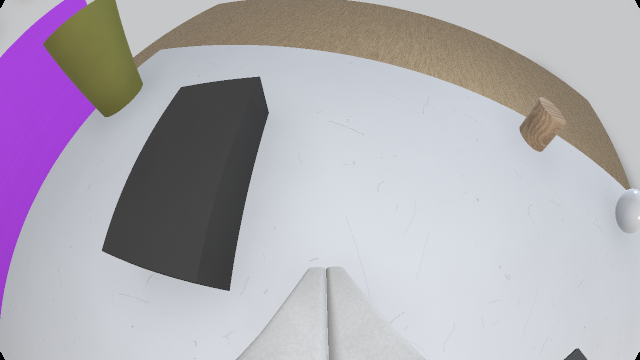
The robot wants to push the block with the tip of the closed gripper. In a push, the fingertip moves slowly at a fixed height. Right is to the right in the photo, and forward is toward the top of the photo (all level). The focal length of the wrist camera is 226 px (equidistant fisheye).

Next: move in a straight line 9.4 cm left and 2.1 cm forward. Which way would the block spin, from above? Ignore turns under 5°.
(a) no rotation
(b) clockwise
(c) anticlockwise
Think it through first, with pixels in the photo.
The push goes from [325, 274] to [144, 216].
In the photo, it goes mostly left.
The center of mass is at [191, 167]. Projected to the push's height, it's at [197, 174].
The push's line passes below the center of mass.
Pushing left, below the center of mass, turns it clockwise.
Answer: b
